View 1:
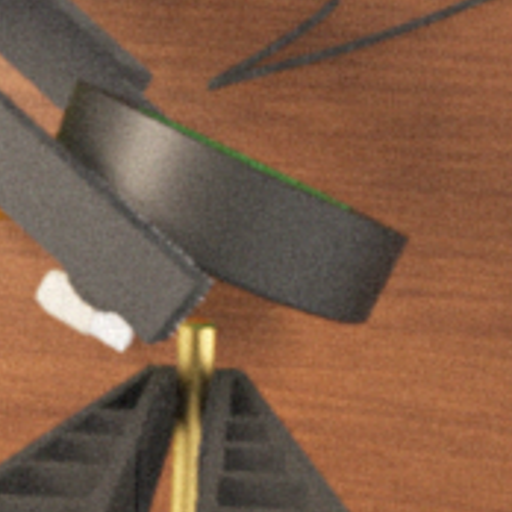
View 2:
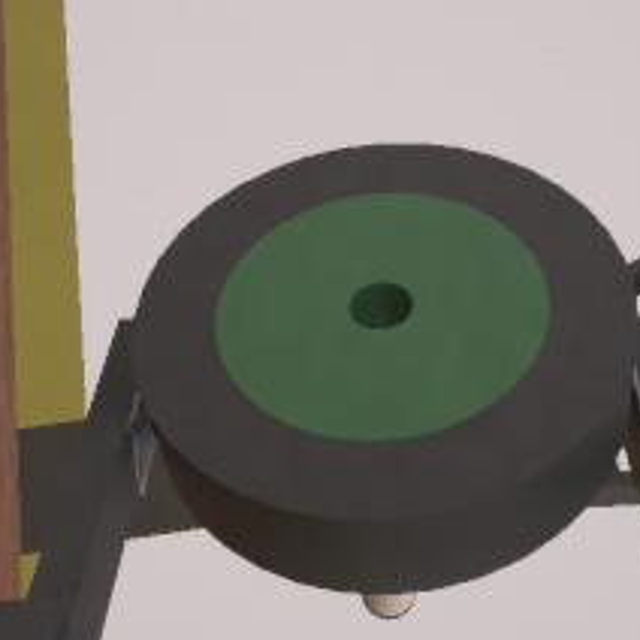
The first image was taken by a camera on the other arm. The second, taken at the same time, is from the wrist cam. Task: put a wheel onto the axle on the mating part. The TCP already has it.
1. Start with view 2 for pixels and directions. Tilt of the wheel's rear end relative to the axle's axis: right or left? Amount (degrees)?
Left, 7 deg

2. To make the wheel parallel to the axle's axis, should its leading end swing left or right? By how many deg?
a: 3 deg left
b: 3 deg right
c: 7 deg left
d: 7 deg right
c

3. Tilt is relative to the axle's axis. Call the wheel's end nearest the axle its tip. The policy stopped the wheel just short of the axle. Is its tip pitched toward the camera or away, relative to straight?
Its tip is pitched toward the camera.

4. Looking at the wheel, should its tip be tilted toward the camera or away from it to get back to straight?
away

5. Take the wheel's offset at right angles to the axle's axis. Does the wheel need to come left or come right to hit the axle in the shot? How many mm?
Right, 2 mm

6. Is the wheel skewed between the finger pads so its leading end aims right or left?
Right

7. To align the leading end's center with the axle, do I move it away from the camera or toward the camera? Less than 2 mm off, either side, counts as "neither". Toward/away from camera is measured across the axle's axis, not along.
neither
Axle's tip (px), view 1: [198, 320]
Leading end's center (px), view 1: [208, 246]
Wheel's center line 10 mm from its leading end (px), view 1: [234, 188]
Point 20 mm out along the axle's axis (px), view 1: [204, 194]
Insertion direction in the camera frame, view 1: [-0.06, 0.97, 0.25]
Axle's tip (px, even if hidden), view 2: [404, 422]
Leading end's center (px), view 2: [391, 389]
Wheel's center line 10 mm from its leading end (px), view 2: [384, 333]
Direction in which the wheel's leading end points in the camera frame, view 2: [0.09, 0.70, 0.71]
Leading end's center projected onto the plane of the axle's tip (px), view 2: [389, 418]
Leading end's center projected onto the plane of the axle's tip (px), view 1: [205, 319]

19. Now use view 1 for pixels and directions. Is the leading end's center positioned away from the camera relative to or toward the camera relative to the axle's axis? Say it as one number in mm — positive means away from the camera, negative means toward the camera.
2

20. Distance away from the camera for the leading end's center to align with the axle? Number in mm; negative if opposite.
-2

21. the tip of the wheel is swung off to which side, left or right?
left

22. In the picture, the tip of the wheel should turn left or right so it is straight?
right
